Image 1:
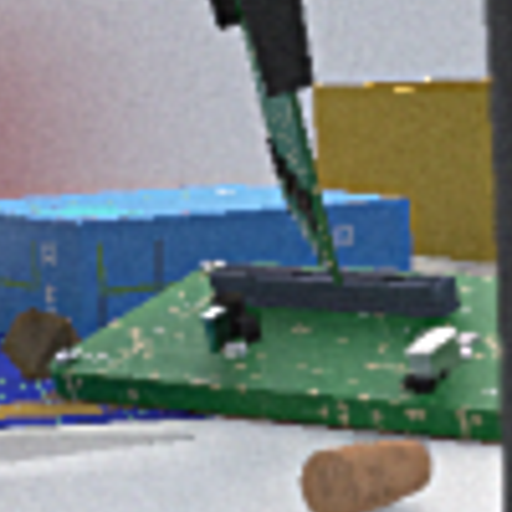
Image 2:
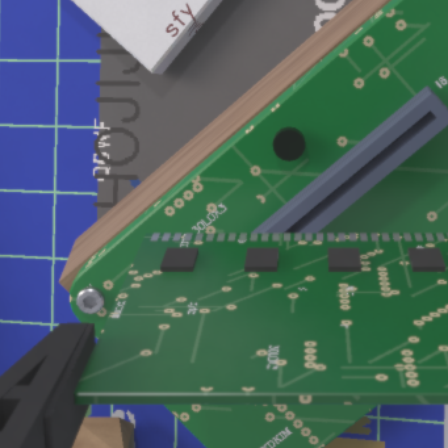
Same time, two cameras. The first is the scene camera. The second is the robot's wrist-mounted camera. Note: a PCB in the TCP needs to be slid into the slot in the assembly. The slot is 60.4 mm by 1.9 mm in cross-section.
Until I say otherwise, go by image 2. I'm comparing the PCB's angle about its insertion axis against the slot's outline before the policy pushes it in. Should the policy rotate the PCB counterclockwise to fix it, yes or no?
Yes.

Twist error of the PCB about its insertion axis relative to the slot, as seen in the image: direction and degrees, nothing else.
clockwise 41.2°

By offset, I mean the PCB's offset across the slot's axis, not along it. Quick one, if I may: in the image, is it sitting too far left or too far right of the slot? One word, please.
left

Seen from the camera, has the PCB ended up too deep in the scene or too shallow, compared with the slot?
Too deep

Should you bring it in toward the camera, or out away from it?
In toward the camera

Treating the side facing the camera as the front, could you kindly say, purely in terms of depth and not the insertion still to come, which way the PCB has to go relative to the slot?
Toward the front
